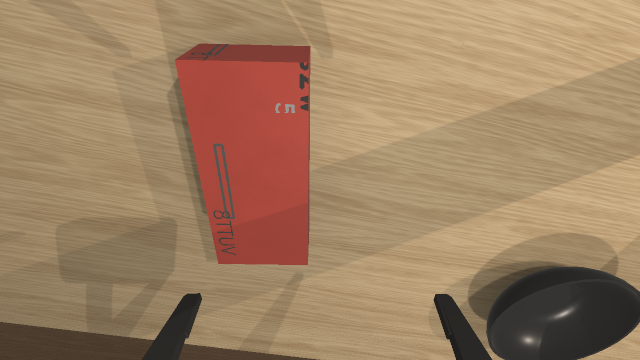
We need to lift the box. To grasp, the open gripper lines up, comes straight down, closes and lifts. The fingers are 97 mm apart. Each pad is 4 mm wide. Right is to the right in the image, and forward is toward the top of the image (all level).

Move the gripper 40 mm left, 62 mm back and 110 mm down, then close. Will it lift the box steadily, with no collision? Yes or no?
Yes

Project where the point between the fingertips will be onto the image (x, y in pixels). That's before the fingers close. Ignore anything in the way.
(269, 229)

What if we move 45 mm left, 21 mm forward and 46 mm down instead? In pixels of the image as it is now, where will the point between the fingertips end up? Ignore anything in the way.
(228, 192)

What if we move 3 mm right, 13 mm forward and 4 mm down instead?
(324, 266)

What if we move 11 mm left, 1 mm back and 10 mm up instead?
(290, 320)
